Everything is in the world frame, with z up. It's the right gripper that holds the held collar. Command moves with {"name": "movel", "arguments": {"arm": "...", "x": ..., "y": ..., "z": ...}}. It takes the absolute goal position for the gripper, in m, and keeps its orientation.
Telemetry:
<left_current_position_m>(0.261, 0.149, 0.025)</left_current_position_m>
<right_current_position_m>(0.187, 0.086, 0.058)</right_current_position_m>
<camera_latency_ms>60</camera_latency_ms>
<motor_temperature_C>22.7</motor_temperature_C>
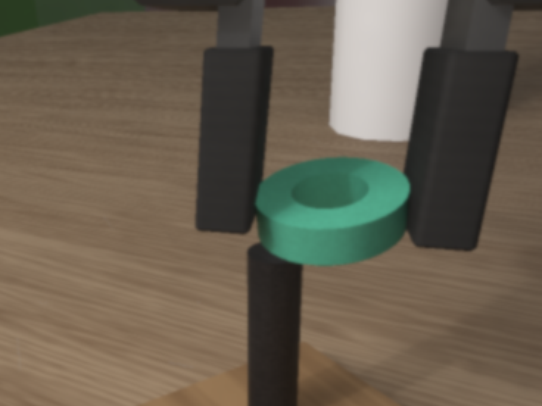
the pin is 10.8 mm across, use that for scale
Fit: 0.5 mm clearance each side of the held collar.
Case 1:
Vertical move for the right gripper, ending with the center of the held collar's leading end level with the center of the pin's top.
{"name": "movel", "arguments": {"arm": "right", "x": 0.187, "y": 0.086, "z": 0.047}}
